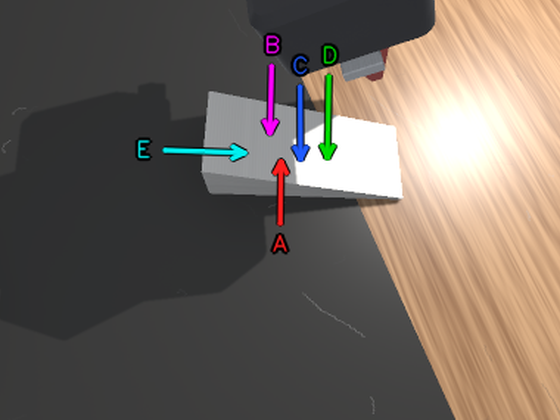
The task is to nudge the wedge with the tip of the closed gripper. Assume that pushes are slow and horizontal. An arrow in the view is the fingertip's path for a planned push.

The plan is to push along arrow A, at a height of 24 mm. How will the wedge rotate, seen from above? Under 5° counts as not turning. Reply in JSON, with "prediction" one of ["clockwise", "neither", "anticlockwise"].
{"prediction": "neither"}
